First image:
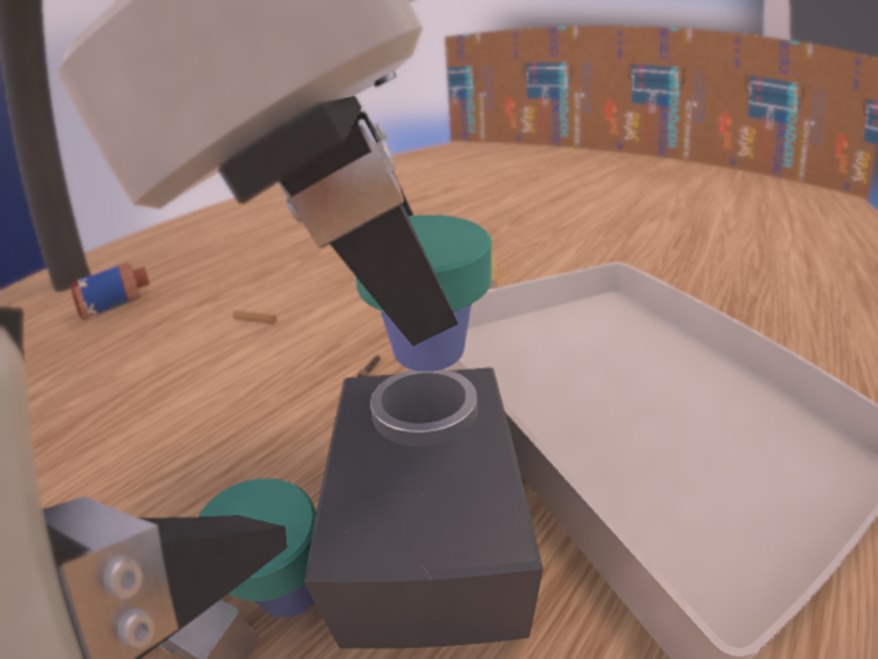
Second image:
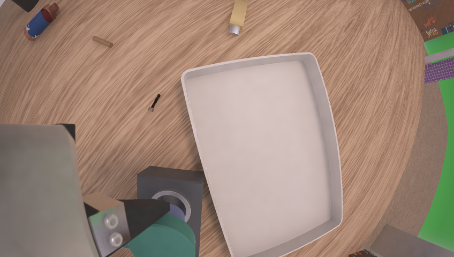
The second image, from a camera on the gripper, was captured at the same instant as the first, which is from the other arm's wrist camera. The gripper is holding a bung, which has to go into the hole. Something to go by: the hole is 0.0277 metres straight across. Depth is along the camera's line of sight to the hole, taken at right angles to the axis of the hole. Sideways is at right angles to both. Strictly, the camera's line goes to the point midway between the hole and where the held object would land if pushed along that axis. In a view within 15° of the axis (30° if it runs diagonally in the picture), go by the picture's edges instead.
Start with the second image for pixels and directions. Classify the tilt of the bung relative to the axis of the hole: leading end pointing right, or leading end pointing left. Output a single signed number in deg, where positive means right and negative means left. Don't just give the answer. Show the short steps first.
Leading end at (169, 216)
30 mm back along its center line: (162, 243)
If it were straight, that would be at (161, 239)
The difference has a component of 2.1 px right
At about 1.76 px/mm, that's 2.1 / 1.76 = 1.2 mm
Its back end leans asin(1.2 / 30) = 2° that way, so its leading end points left
Final answer: -2
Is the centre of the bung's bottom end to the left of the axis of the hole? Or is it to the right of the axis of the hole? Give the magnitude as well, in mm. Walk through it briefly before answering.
Leading end at (169, 216), hole at (169, 210)
Gap along the axis ≈ 15.9 mm
Pushed straight in, it lands at (173, 207)
Its miss has a component of 2.4 px right
Scale that way ≈ 1.24 px/mm
Offset = 2.4 / 1.24 = 1.9 mm
Final answer: Right, 1.9 mm
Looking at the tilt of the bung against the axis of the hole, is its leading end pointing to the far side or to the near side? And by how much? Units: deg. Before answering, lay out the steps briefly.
If it were straight, the bung would be seen about 30° from end-on
It's seen about 35° from end-on
Its back end leans 35 - 30 = 5° to the far side, so its leading end points to the near side
Final answer: Near side, 5°
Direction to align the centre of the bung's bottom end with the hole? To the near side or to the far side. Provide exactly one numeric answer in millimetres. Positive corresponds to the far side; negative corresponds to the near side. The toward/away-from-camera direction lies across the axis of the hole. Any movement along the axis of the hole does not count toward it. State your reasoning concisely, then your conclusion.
The second image: leading end at (169, 216), hole at (169, 210)
The first image: leading end at (428, 349), hole at (423, 396)
Let g be the gap along the axis, d the offset away from the second image's camera, and s the offset to the right in the second image
s ≈ 2.0 mm
In the second image it looks 4.2 mm out along the axis: 0.47 g + 0.89 d - 0.01 s = 4.2
In the first image it looks 14.4 mm out along the axis: 0.81 g - 0.55 d - 0.2 s = 14.4
Solving: g = 15.8 mm, d = -3.6 mm
Final answer: +3.6
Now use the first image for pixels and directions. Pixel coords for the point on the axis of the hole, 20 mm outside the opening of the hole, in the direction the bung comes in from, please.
(418, 343)
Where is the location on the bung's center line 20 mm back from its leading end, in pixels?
(424, 293)
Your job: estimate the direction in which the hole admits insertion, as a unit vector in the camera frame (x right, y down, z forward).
[0.06, 0.88, 0.47]
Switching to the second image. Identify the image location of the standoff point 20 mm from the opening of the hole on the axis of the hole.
(164, 222)
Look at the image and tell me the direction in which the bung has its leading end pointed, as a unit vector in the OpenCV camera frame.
[-0.13, -0.09, 0.99]
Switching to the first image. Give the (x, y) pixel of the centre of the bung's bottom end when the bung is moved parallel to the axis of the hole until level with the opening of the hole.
(432, 390)
